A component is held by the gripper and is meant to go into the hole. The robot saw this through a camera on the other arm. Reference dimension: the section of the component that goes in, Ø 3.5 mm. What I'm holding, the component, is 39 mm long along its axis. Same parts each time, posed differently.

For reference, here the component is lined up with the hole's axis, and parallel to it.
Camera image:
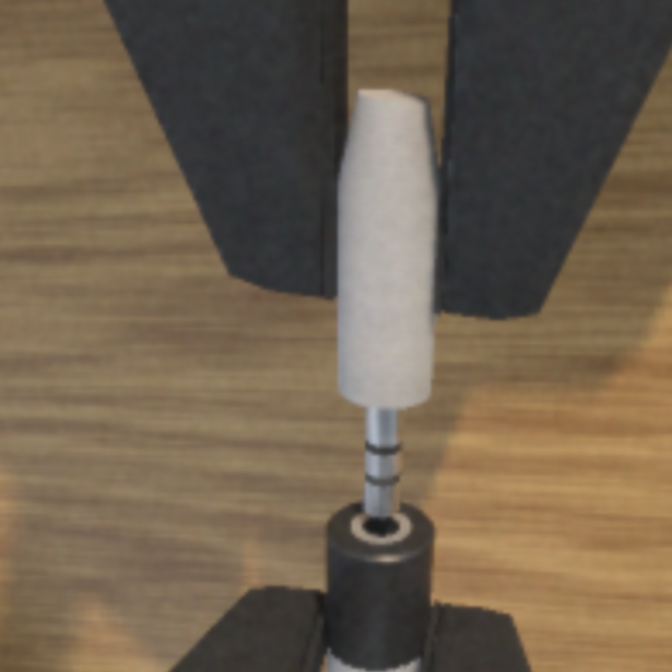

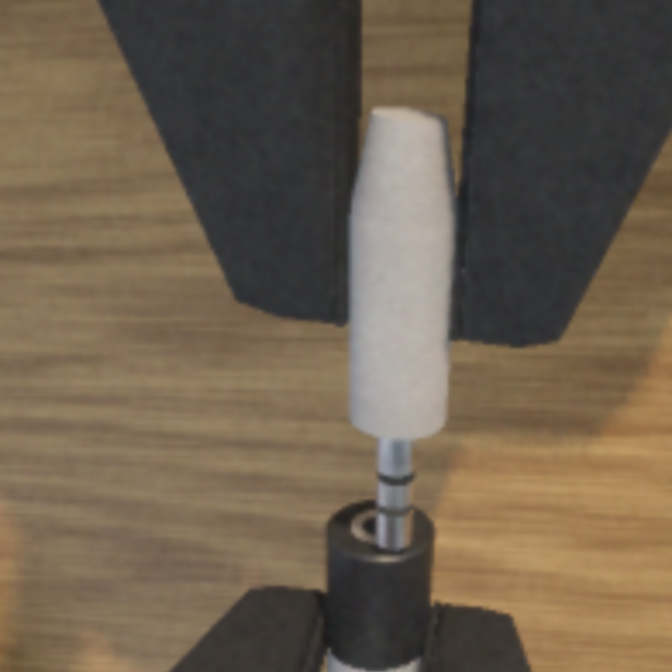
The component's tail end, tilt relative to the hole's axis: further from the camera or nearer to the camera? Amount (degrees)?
0 deg

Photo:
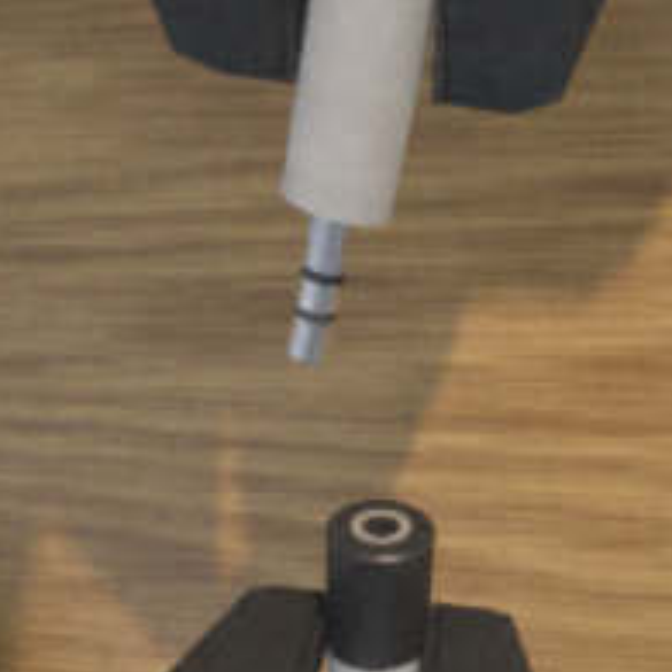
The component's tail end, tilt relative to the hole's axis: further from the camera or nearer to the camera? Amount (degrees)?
3 deg nearer

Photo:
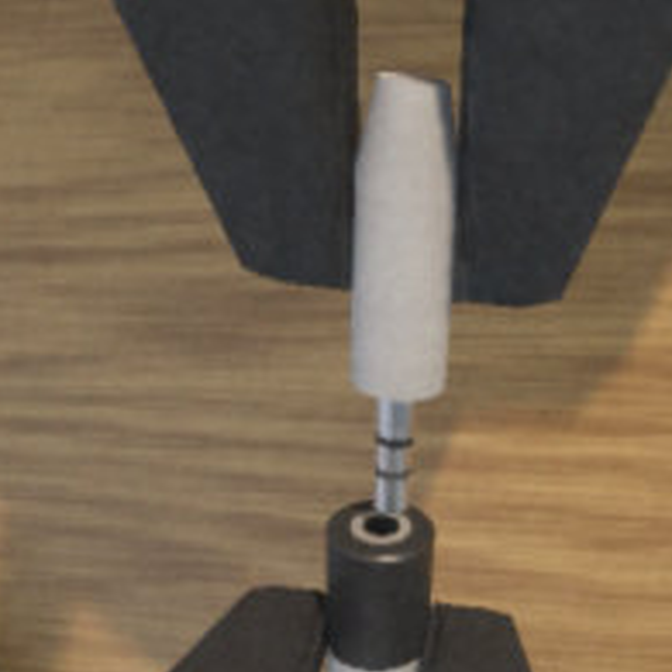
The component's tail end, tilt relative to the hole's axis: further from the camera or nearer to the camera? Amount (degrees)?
0 deg

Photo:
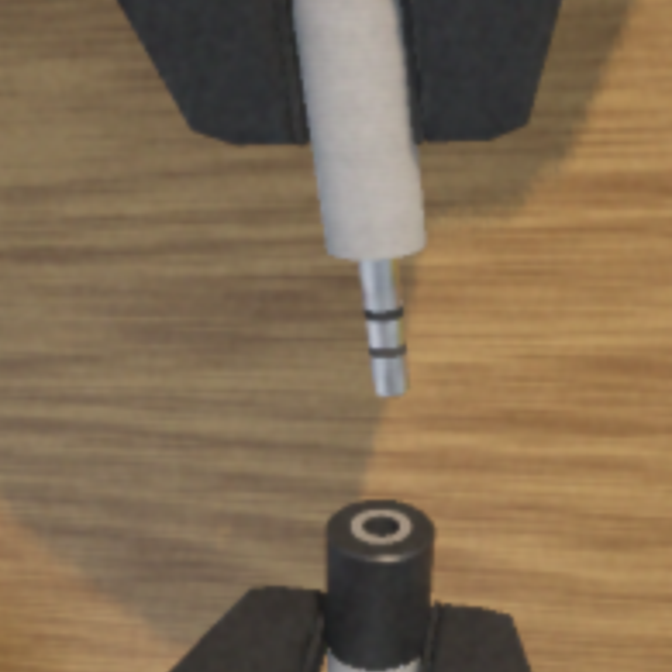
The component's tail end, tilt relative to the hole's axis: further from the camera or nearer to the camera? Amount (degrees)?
2 deg further

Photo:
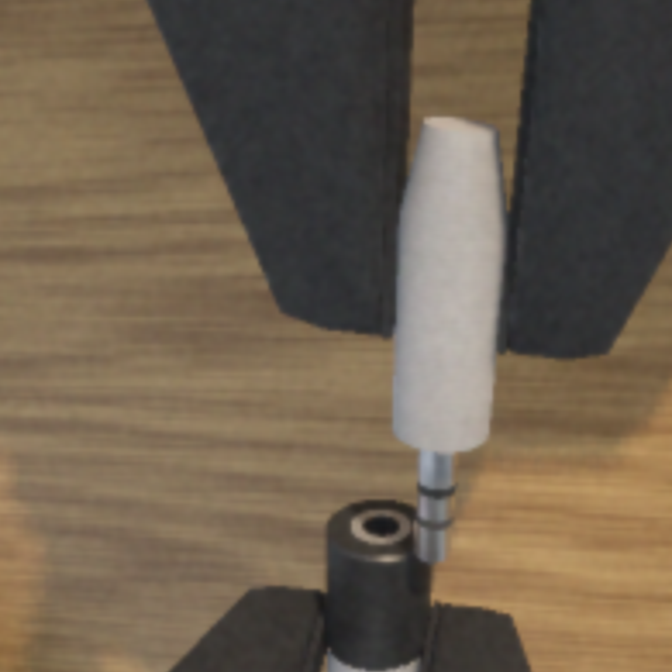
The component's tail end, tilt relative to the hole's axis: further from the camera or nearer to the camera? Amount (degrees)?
0 deg
